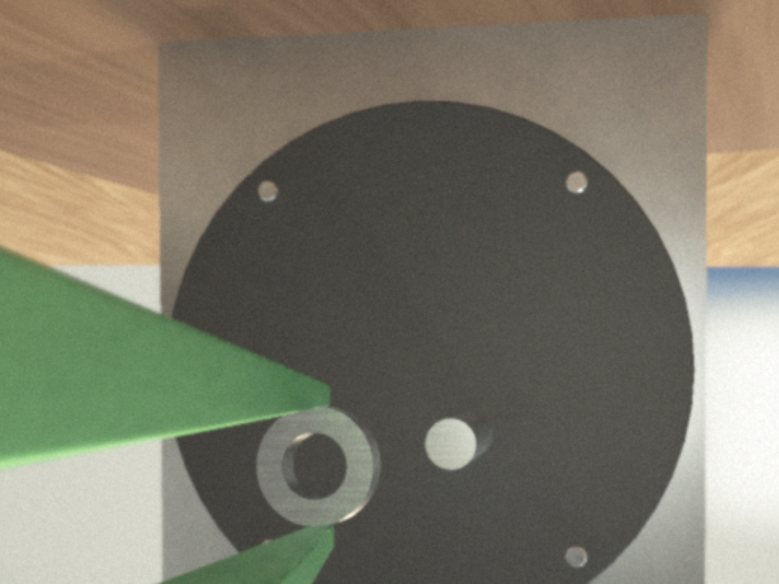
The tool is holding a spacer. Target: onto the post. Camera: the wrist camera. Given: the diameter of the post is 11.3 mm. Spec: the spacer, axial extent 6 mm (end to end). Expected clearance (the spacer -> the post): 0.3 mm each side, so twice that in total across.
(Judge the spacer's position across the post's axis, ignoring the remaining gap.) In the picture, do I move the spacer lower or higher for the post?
Move it higher in the picture.

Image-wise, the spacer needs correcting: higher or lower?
Higher

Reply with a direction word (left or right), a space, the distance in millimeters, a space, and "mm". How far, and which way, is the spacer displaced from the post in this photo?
left 16.8 mm
